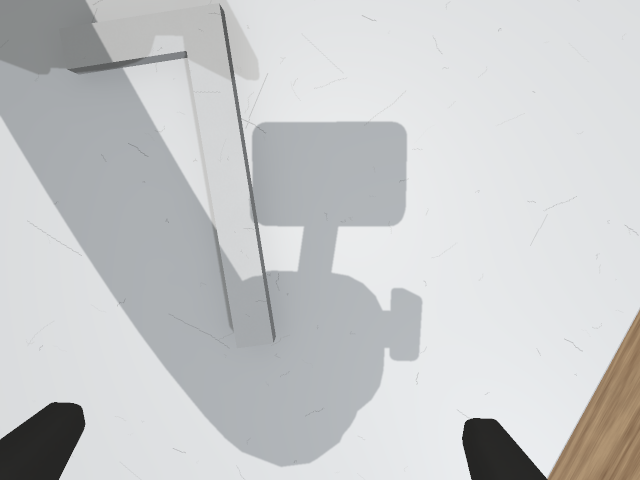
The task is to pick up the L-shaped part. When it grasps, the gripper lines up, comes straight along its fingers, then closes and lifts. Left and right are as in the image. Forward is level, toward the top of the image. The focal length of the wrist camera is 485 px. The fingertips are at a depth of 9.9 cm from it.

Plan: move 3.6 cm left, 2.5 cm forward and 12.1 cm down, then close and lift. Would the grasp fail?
No

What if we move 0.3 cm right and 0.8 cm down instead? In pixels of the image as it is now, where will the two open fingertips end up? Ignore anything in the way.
(115, 398) and (466, 411)

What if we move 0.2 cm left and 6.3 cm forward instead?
(52, 102) and (462, 113)

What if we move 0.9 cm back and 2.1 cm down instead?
(127, 410) and (439, 422)

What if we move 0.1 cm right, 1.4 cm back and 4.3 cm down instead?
(162, 391) and (425, 401)

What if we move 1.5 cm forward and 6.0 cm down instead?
(174, 285) and (413, 293)

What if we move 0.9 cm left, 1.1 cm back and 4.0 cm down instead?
(124, 384) and (392, 394)

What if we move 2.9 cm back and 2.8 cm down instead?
(143, 467) and (431, 479)
